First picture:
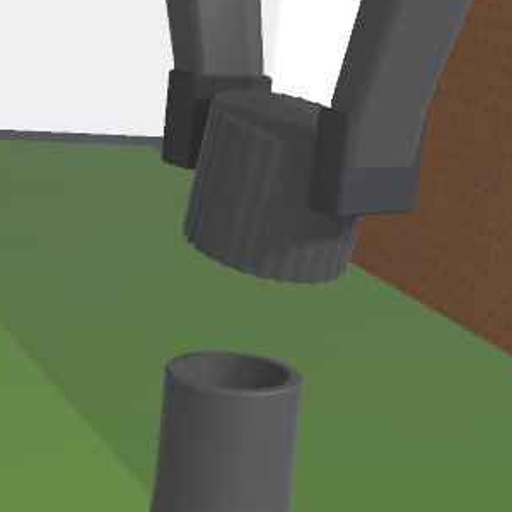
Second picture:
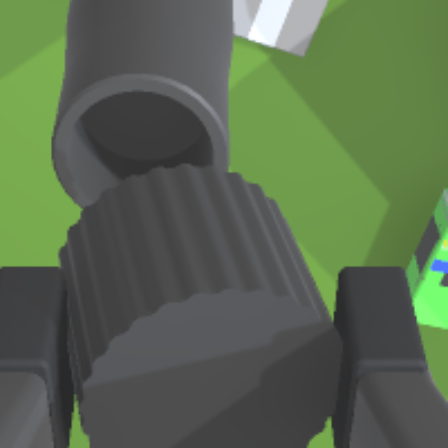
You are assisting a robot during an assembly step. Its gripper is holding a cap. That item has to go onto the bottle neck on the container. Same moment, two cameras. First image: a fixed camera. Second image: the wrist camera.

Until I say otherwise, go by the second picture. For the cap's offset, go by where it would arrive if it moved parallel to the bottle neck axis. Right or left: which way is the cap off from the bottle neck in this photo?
It's off to the right.
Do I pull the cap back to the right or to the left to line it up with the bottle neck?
left
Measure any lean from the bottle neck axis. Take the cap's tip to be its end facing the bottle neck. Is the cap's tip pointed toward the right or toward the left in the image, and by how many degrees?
Toward the left, 12°
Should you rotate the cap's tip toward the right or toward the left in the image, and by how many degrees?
Toward the right, 12°
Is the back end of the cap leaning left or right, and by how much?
Right, 12°
